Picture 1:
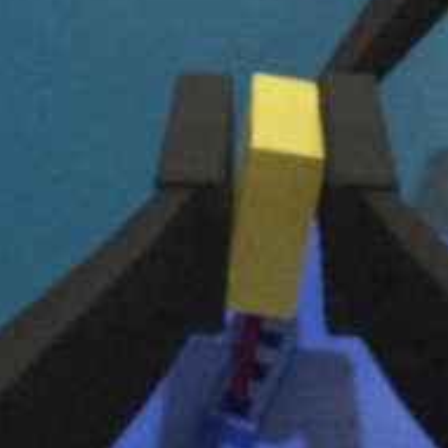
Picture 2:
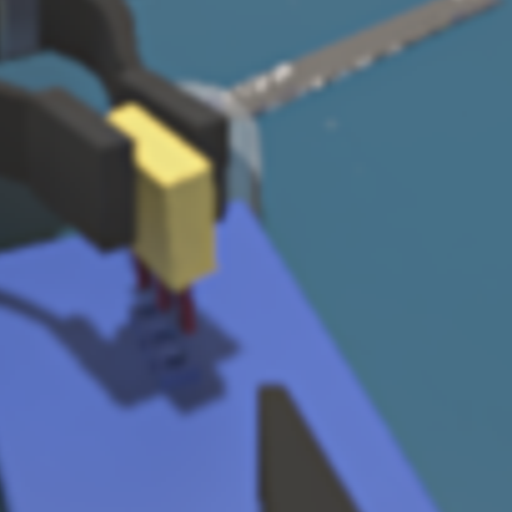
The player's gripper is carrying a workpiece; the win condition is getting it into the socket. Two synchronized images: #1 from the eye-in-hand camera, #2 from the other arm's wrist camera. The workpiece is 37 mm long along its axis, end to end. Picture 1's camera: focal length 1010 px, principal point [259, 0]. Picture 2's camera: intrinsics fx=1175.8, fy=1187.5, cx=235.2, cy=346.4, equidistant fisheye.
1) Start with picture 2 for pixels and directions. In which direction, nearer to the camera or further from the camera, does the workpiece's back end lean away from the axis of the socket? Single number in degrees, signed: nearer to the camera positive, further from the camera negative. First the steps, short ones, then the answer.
If it were straight, the workpiece would be seen about 52° from end-on
It's seen about 50° from end-on
Its back end leans 52 - 50 = 2° nearer to the camera, so its lower end points further from the camera
Final answer: 2
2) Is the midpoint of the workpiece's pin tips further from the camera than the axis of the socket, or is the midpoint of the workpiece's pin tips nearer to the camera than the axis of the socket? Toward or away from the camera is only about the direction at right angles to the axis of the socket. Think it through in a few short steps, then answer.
Picture 2: lower end at [165, 307], socket at [162, 333]
Picture 1: lower end at [239, 354], socket at [252, 369]
Let g be the gap along the axis, d the offset away from picture 2's camera, and s the offset to the right in picture 2
s ≈ 1.0 mm
In picture 2 it looks 4.7 mm out along the axis: 0.77 g + 0.63 d = 4.7
In picture 1 it looks 1.6 mm out along the axis: 0.8 g - 0.55 d + 0.24 s = 1.6
Solving: g = 3.7 mm, d = 2.9 mm
Final answer: Further
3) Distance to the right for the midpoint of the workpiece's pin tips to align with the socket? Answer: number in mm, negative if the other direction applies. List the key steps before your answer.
Lower end at [165, 307], socket at [162, 333]
Gap along the axis ≈ 3.7 mm
Pushed straight in, it lands at [166, 323]
Its miss has a component of 5.3 px to the right
Scale that way ≈ 5.18 px/mm
Offset = 5.3 / 5.18 = 1.0 mm
Final answer: -1.0
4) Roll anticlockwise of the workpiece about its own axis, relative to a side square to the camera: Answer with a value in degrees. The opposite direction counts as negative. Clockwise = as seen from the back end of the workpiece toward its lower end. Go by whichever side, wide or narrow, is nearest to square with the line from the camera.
28
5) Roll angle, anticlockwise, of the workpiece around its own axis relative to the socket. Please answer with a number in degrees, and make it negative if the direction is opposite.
16
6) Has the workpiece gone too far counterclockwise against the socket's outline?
Yes
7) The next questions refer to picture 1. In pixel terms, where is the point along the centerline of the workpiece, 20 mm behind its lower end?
[264, 228]
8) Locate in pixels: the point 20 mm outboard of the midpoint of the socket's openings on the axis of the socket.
[272, 247]
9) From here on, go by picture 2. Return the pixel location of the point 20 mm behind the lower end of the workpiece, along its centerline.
[156, 223]
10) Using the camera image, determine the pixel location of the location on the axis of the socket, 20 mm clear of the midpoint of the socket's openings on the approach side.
[154, 247]
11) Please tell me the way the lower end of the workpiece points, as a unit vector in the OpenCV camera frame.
[0.04, 0.73, 0.68]
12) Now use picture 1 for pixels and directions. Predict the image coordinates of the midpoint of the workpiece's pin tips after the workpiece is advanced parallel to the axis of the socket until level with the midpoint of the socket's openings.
[236, 376]
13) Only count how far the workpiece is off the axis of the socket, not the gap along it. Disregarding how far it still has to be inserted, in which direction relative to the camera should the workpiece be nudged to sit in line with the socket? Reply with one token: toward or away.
away
